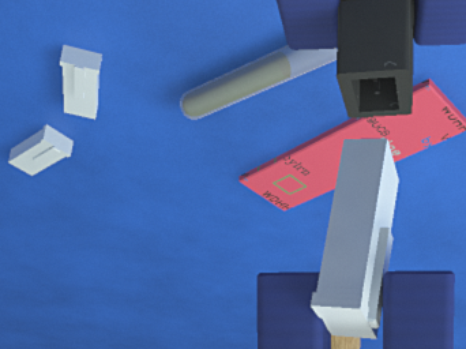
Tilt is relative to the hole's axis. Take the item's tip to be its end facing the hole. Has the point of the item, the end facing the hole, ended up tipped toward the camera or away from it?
Away from it
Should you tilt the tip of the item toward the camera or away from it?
toward
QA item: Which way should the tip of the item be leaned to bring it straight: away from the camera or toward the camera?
The tip should be leaned 11° toward the camera.
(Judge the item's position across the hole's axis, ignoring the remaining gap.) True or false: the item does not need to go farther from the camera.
False
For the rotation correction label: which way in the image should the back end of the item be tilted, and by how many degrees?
Right, 7°
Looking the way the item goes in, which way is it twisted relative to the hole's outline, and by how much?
Counterclockwise, 6°
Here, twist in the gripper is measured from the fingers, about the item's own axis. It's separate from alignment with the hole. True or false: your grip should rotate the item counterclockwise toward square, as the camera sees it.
False
